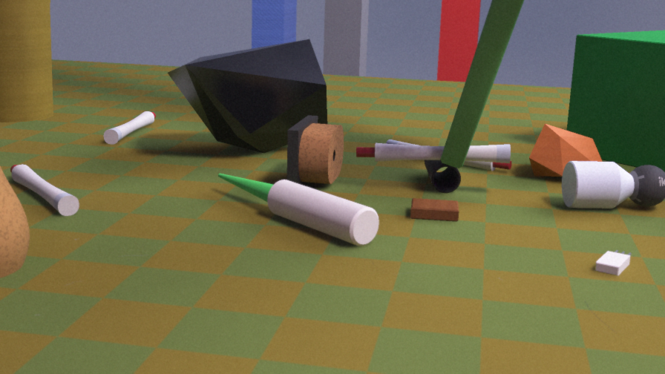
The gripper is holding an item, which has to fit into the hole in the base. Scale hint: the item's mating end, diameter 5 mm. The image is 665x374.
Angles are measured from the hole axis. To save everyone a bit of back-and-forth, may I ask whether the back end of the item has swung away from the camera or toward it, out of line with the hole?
Away

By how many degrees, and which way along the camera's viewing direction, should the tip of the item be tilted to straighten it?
4.8° away from the camera

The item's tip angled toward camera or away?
toward

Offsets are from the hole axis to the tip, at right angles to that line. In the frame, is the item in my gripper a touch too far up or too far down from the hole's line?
up

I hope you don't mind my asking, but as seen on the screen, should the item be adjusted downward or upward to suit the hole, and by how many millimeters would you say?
Downward, 2.5 mm

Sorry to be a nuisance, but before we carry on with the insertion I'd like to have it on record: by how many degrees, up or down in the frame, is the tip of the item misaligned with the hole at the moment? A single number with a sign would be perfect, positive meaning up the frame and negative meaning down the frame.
-3.6°

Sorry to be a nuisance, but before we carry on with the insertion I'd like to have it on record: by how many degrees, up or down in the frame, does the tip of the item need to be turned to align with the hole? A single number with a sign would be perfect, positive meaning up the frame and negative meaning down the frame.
+3.6°

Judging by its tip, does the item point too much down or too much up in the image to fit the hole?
down
